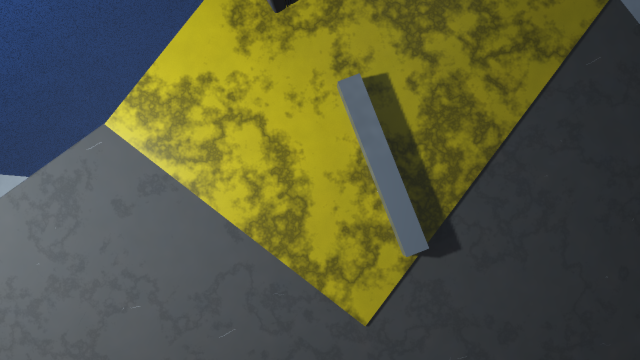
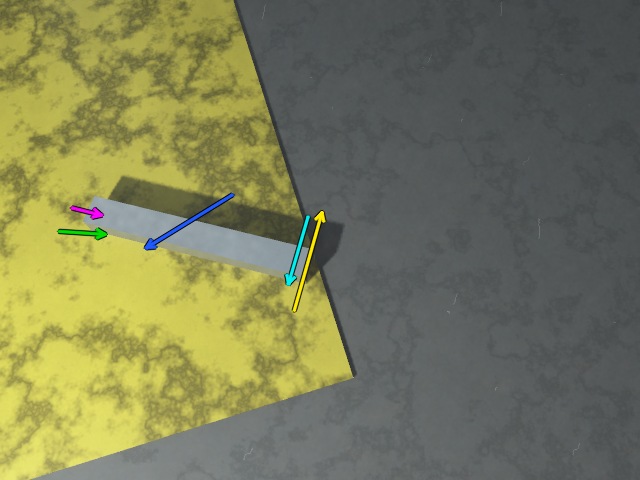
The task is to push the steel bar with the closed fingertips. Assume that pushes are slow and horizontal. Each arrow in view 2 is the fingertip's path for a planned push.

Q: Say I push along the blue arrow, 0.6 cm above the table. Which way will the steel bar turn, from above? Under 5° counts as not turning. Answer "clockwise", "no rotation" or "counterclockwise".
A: counterclockwise
